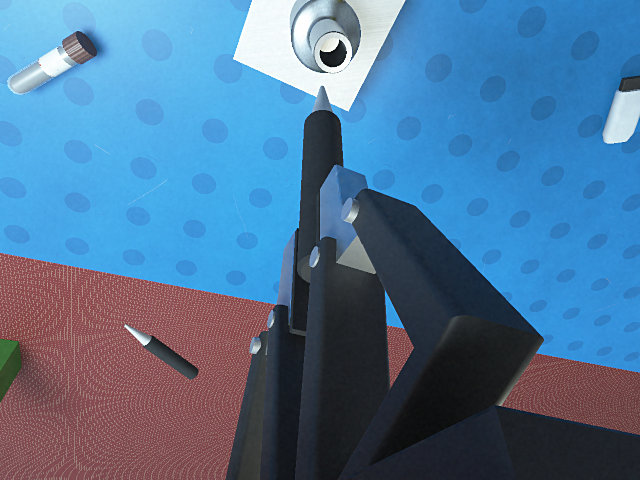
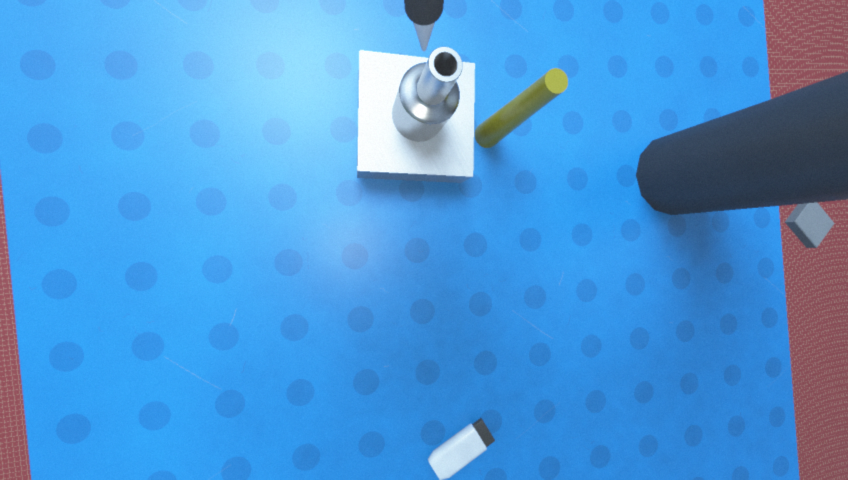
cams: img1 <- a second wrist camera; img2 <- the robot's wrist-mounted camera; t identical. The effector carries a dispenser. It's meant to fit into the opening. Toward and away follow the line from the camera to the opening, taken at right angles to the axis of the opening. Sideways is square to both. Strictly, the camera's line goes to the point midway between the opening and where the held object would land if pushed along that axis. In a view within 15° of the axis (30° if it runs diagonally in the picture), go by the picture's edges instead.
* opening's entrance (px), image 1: [333, 53]
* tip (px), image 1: [322, 87]
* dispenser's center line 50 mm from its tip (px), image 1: [322, 161]
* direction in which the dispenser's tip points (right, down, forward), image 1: [0.00, -0.74, 0.68]
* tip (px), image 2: [424, 48]
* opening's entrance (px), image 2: [445, 64]
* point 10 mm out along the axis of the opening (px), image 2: [451, 53]
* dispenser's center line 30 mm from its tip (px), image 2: [424, 4]
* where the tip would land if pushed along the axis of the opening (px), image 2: [419, 60]
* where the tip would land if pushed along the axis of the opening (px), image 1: [320, 80]
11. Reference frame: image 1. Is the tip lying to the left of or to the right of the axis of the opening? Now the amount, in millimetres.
left, 8.9 mm
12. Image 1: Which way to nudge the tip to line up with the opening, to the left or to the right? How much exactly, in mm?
right, 8.9 mm
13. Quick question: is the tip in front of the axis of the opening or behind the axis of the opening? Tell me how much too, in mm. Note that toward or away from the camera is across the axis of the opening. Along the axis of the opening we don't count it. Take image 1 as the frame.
behind, 8.4 mm
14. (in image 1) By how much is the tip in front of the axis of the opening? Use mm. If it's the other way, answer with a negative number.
-8.4
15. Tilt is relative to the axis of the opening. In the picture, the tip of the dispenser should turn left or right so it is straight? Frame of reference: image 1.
left
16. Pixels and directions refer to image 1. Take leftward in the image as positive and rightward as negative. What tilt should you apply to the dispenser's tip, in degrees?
8°
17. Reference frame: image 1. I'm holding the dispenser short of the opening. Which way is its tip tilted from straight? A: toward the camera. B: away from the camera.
A
